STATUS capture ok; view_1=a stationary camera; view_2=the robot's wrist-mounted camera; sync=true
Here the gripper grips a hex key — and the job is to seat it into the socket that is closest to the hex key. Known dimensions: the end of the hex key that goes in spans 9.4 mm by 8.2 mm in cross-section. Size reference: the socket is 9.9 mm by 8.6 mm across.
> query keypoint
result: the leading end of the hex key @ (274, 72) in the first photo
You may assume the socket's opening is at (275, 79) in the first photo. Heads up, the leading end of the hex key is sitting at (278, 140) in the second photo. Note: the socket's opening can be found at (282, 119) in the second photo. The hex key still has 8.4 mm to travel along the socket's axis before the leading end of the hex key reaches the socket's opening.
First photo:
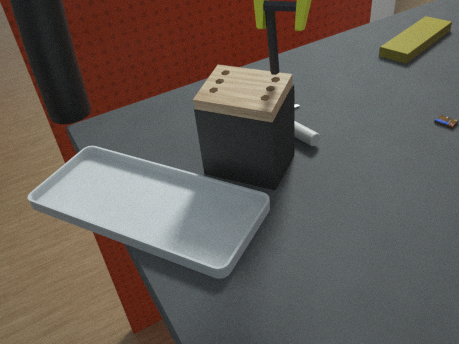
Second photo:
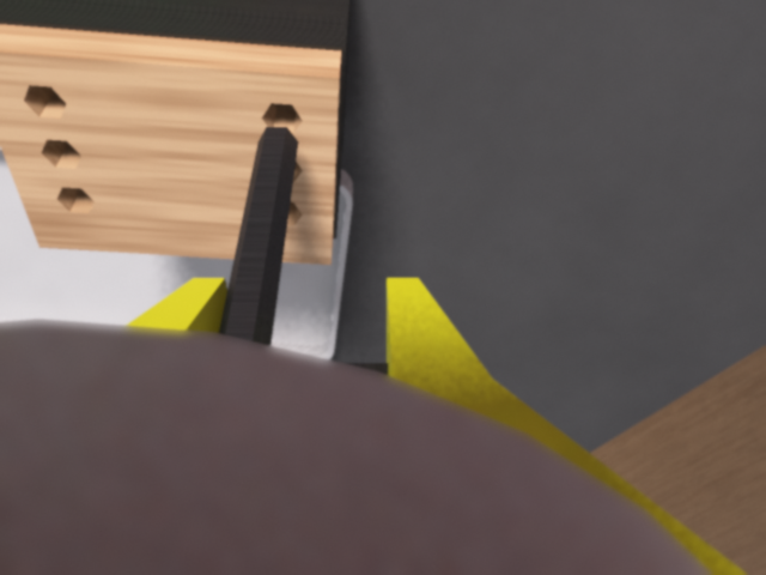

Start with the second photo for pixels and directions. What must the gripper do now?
Roll the hex key 5° clockwise, as seen from its rear end. Then push it straight in.
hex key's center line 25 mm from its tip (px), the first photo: (273, 50)
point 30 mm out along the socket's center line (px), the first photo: (273, 53)
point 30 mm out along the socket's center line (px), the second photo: (268, 198)
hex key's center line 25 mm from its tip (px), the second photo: (266, 209)
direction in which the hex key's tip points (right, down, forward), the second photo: [-0.01, -0.72, 0.69]
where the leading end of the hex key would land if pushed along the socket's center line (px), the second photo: (282, 120)
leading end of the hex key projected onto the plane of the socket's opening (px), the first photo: (275, 79)
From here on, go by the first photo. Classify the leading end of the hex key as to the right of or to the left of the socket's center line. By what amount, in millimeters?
0 mm
